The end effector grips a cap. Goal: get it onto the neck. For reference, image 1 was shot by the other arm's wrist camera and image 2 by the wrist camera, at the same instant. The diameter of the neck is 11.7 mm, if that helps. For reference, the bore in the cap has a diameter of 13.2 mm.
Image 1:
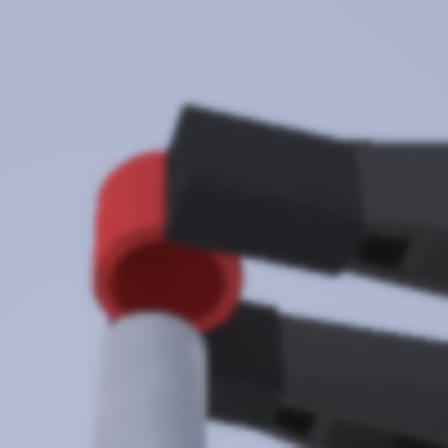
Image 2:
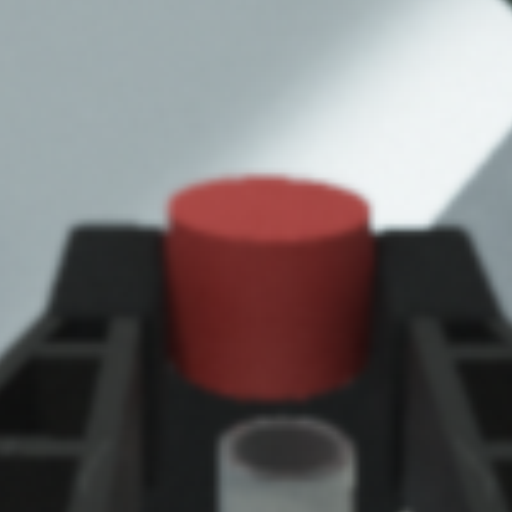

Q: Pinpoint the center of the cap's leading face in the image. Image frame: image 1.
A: (167, 285)
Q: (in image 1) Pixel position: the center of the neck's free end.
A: (151, 351)
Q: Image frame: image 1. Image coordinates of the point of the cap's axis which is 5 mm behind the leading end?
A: (167, 255)
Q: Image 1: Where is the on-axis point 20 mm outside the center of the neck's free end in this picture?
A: (154, 232)
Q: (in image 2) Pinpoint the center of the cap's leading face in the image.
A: (268, 356)
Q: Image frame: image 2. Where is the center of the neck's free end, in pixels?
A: (286, 447)
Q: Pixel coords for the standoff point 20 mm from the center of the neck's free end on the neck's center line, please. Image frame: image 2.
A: (290, 232)
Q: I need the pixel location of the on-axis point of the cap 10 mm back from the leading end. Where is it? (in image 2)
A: (269, 245)
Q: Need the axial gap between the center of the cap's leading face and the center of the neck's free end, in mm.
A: 9
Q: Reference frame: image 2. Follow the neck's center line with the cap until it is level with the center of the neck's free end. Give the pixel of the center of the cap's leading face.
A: (266, 453)
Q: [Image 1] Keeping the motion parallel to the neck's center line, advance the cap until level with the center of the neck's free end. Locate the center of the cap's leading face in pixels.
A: (166, 342)
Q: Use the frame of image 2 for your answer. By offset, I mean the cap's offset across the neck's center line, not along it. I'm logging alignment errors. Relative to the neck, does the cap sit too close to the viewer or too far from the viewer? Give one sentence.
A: It sits too close to the viewer.
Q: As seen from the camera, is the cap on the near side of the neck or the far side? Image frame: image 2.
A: near
